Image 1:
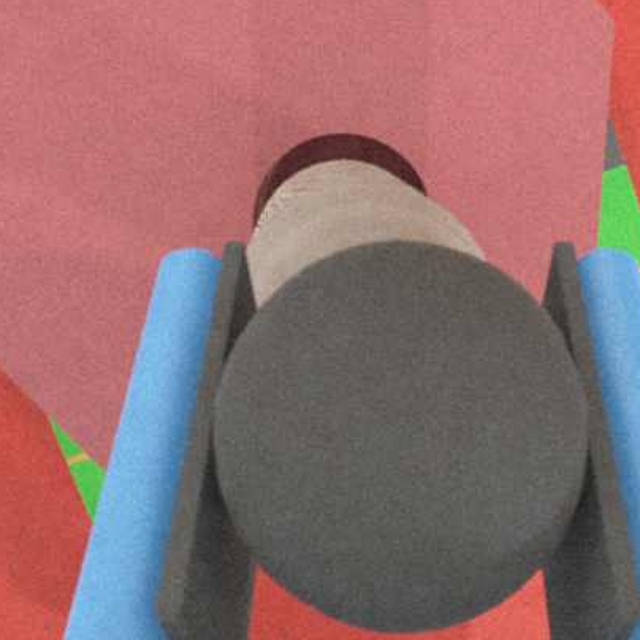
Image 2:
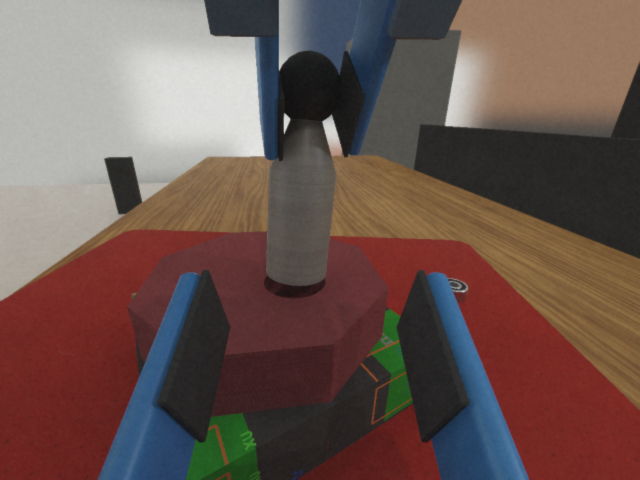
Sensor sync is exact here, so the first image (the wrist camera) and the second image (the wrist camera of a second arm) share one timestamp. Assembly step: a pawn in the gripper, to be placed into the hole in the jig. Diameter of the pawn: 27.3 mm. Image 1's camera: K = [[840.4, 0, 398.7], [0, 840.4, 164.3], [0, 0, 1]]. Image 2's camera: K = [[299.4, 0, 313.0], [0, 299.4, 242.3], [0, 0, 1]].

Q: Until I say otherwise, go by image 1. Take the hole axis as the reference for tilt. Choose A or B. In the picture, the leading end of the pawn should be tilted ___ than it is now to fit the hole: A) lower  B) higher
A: B
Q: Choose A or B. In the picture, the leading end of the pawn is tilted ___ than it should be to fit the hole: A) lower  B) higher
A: A
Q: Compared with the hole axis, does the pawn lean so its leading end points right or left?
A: Left
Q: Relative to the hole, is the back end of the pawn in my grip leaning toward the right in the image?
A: Yes
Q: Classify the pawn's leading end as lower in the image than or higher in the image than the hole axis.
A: Lower
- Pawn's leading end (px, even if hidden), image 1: [343, 247]
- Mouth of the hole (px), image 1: [342, 222]
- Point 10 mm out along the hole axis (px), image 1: [340, 233]
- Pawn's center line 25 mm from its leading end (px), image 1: [353, 278]
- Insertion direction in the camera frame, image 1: [-0.04, -0.10, 0.99]
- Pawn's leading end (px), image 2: [296, 272]
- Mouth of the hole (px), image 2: [294, 280]
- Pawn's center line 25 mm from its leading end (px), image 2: [299, 219]
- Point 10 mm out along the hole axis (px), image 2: [294, 262]
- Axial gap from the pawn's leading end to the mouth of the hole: 6 mm
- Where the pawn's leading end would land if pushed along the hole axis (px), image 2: [296, 284]
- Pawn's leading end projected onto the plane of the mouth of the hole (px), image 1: [344, 240]
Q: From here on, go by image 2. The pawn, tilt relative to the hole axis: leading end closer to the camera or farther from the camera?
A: Closer
